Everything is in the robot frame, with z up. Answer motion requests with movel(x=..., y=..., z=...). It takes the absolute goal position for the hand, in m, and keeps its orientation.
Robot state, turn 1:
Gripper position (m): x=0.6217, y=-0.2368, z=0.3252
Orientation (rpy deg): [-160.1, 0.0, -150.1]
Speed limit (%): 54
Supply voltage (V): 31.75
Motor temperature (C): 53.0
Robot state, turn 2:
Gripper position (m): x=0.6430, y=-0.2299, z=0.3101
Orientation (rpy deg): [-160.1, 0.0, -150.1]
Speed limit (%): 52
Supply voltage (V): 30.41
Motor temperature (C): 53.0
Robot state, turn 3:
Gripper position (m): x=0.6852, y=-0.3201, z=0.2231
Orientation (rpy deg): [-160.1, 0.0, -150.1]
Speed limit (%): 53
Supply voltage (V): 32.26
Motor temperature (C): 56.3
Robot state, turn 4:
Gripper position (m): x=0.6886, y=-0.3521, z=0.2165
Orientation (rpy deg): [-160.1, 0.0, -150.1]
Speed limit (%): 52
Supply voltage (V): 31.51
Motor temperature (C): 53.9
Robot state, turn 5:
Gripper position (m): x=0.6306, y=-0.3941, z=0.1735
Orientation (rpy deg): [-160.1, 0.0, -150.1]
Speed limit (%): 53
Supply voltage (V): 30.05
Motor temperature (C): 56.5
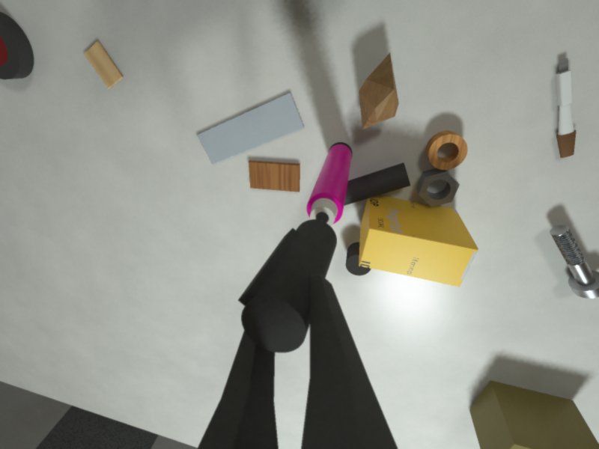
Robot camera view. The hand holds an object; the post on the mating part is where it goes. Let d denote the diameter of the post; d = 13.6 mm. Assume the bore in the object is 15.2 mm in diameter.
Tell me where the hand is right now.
x=0.6306, y=-0.3941, z=0.1735

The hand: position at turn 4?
x=0.6886, y=-0.3521, z=0.2165
